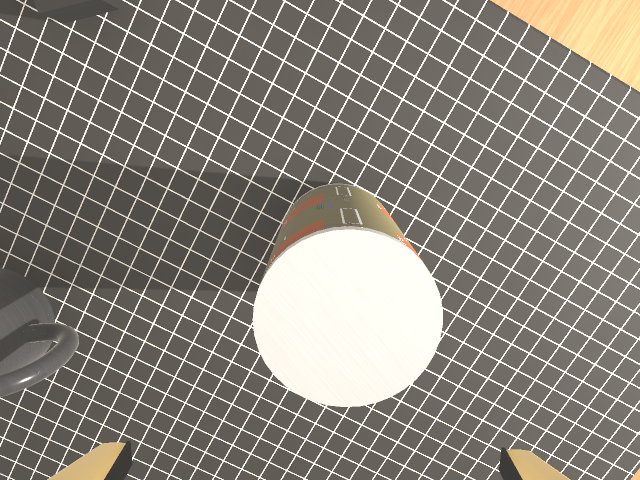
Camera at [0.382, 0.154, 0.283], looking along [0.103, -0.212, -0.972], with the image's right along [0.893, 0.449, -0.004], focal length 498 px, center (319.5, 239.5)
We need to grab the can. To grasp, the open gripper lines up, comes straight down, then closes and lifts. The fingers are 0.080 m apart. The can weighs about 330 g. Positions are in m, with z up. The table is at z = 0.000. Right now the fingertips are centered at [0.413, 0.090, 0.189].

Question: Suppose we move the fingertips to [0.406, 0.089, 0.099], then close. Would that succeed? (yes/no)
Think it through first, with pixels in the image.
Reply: Open fingertips: [199, 297] and [404, 301]
Their height above the table: 0.099 m
Way in: a finger hits the can at [415, 316].
Answer: no

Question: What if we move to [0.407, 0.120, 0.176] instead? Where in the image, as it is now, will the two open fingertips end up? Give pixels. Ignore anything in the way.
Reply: [176, 300] and [526, 306]

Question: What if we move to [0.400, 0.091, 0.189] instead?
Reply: [79, 422] and [453, 429]
